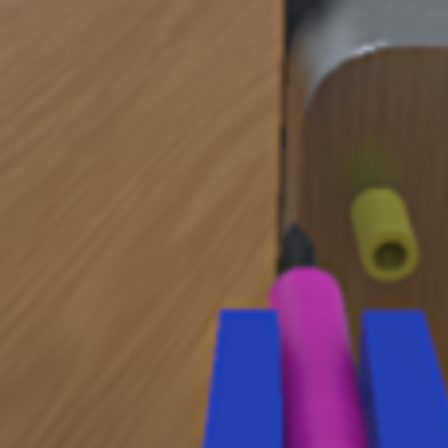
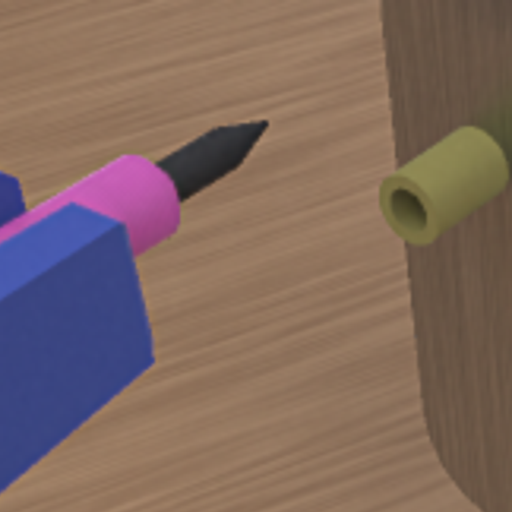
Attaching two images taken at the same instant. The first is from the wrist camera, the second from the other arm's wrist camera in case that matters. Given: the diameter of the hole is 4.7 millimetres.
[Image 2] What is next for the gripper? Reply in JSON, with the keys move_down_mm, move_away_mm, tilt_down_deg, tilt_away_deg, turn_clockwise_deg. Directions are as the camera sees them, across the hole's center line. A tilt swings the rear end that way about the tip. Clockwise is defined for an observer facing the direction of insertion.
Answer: {"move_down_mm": 14.2, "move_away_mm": -5.7, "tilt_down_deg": 1, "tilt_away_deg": 0, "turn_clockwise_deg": 0}

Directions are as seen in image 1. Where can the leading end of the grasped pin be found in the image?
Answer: (293, 224)

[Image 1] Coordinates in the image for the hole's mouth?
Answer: (389, 256)

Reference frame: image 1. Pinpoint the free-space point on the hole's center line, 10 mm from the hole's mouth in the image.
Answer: (400, 295)

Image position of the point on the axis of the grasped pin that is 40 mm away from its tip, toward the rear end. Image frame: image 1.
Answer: (320, 411)

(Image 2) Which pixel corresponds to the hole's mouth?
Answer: (408, 210)

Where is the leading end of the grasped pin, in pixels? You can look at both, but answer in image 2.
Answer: (266, 123)

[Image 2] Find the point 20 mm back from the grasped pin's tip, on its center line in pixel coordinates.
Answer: (134, 203)

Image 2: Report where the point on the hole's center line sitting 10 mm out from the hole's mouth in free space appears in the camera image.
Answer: (348, 252)

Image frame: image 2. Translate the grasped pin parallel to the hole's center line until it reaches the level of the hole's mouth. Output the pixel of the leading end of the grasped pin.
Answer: (294, 105)

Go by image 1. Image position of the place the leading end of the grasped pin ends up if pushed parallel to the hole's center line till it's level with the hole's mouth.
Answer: (290, 207)

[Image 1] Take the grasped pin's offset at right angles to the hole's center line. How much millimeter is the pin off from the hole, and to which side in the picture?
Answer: 11.3 mm to the left

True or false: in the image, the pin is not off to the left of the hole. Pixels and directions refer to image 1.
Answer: False
